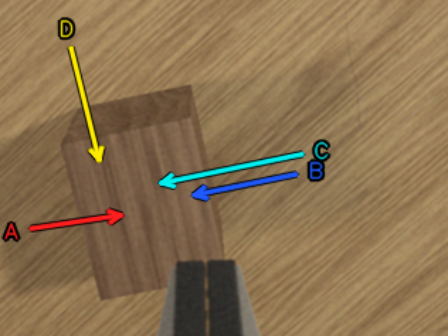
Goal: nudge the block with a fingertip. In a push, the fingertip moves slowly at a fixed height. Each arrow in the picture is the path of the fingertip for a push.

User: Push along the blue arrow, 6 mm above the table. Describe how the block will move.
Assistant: It slides, and turns clockwise by about 25° (seen from above).
